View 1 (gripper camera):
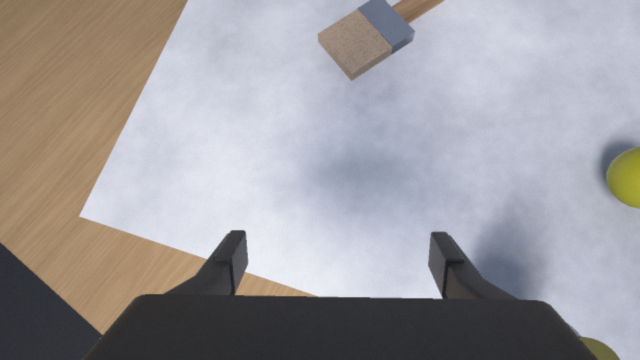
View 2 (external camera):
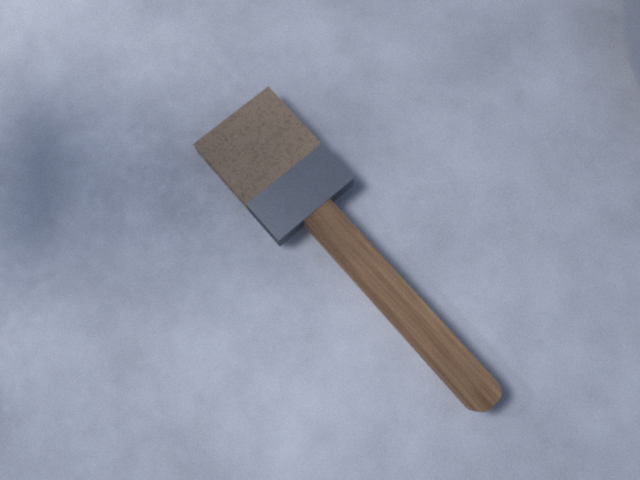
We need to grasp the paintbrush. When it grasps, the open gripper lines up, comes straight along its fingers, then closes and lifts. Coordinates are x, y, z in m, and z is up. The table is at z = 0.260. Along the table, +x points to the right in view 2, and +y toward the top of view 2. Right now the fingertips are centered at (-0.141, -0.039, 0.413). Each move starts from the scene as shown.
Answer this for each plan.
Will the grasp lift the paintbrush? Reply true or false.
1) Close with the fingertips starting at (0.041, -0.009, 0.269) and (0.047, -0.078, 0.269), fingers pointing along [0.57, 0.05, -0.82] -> false
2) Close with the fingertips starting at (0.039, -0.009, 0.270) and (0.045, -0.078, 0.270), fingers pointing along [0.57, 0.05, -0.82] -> false
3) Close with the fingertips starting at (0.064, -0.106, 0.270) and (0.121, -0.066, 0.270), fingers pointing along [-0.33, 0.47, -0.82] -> true
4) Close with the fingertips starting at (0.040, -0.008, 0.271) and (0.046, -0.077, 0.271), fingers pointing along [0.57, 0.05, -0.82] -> false
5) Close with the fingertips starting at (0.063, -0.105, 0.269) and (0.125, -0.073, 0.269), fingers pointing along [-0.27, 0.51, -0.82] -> true
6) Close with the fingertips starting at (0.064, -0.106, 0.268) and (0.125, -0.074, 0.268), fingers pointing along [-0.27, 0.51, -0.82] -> true
